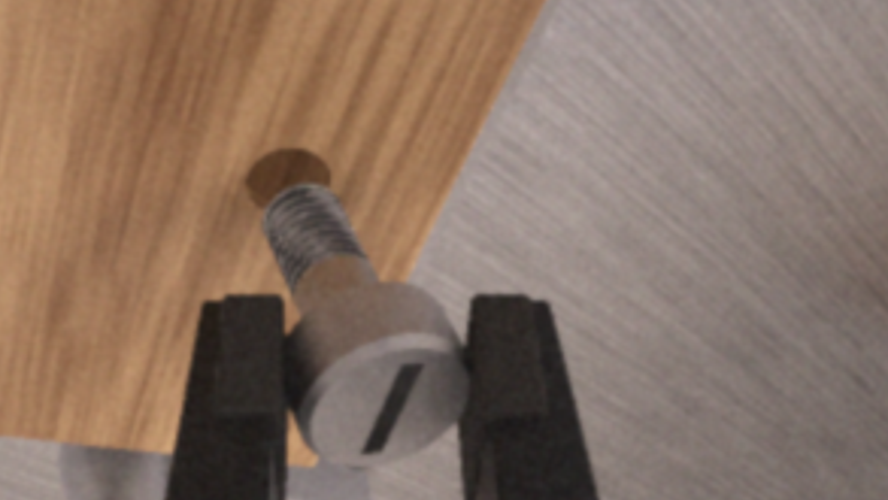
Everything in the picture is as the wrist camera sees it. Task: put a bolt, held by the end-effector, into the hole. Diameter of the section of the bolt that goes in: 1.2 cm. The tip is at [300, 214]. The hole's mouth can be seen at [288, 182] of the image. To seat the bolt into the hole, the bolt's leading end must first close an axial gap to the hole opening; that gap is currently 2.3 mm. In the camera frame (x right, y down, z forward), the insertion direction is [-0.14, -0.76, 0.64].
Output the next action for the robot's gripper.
Swing the bolt's back end 10° left, pivoting on its tip. Shift the bolt 1 mm left and 4 mm closer to the camera. Then slide it straight in.

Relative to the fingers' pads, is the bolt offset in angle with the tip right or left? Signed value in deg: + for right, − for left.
-17

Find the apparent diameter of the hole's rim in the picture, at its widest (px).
86 px

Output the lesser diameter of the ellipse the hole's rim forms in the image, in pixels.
66 px

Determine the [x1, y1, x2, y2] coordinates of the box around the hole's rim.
[245, 147, 330, 214]

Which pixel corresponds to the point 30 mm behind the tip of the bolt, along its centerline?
[366, 356]

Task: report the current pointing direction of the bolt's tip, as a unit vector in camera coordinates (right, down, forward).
[-0.30, -0.71, 0.64]

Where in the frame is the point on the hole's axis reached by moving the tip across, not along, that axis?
[290, 192]

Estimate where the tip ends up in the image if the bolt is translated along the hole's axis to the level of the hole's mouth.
[298, 204]
